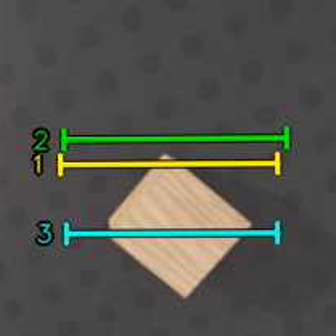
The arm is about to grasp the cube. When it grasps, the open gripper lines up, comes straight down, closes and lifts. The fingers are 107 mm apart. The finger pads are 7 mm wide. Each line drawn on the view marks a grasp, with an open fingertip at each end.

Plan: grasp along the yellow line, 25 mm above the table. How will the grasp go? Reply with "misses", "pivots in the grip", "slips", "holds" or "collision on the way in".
slips
